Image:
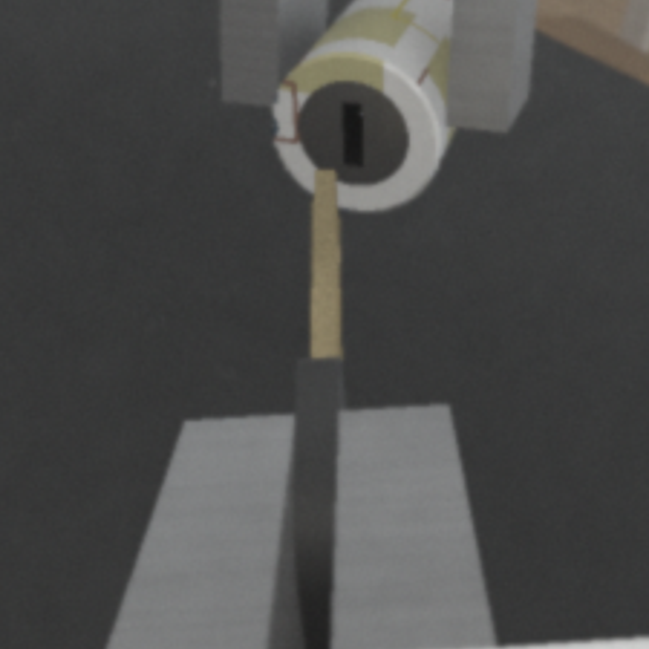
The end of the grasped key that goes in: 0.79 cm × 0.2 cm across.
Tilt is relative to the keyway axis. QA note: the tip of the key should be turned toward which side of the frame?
Right
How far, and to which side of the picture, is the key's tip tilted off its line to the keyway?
17.3° to the left
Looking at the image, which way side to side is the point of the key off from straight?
Left
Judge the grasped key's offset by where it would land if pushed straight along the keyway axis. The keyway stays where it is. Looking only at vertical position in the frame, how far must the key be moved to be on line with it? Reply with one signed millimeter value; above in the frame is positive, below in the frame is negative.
-2.2 mm
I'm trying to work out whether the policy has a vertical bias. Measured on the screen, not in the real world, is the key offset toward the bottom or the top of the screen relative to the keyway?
Top
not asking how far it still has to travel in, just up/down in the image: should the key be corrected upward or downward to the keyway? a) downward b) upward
a
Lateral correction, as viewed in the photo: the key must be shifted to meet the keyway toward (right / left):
Left
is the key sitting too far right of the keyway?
yes
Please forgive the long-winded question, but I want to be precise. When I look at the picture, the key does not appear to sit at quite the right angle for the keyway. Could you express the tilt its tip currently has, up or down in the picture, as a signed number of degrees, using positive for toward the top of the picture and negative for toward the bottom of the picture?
+5.8°
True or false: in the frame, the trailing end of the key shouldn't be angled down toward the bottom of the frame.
True
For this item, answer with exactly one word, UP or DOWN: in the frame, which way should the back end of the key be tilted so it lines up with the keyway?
UP
